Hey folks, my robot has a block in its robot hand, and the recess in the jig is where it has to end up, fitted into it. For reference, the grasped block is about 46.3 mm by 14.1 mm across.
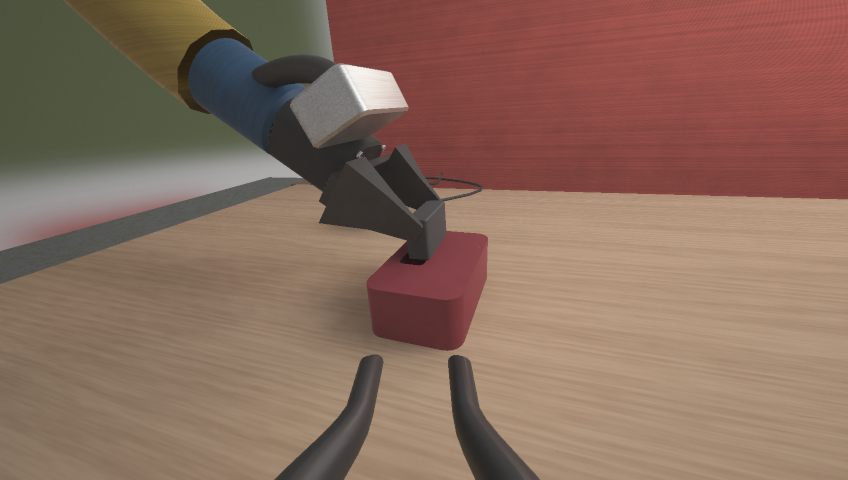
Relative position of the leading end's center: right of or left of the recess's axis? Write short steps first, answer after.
Leading end at [429, 246], recess at [423, 248]
Gap along the axis ≈ 0.7 mm
Pushed straight in, it lands at [429, 247]
Its miss has a component of 6.1 px right
Scale that way ≈ 1.46 px/mm
Offset = 6.1 / 1.46 = 4.2 mm
Answer: Right
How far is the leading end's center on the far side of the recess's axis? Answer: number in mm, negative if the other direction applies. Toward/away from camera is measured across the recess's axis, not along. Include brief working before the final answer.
Leading end at [429, 246], recess at [423, 248]
Gap along the axis ≈ 0.7 mm
Pushed straight in, it lands at [429, 247]
Its miss has a component of 1.3 px farther from the camera
Scale that way ≈ 0.59 px/mm
Offset = 1.3 / 0.59 = 2.2 mm
Answer: 2.2
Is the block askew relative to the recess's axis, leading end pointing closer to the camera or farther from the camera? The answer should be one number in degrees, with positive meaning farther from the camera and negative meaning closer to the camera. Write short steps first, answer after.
Leading end at [429, 246]
20 mm back along its center line: [427, 218]
If it were straight, that would be at [428, 218]
The difference has a component of 0.2 px farther from the camera
At about 0.48 px/mm, that's 0.2 / 0.48 = 0.4 mm
Its top leans asin(0.4 / 20) = 1° that way, so its leading end points closer to the camera
Answer: -1
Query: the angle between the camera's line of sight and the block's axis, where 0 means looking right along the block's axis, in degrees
68
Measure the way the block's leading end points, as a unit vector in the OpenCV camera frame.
[0.08, 0.93, 0.35]
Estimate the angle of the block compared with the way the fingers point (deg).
54
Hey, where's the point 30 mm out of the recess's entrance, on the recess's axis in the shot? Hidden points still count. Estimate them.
[421, 206]
